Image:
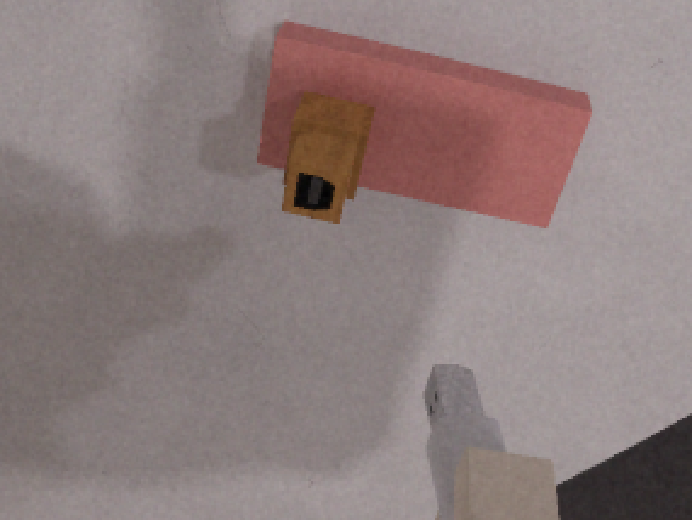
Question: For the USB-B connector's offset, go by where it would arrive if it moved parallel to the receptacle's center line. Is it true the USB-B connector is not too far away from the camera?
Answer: No

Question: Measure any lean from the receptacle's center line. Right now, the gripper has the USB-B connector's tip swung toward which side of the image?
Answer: Left

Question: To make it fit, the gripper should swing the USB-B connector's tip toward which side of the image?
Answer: Right

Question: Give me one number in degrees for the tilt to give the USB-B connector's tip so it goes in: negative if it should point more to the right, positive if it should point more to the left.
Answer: -12°

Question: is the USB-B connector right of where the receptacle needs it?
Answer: yes
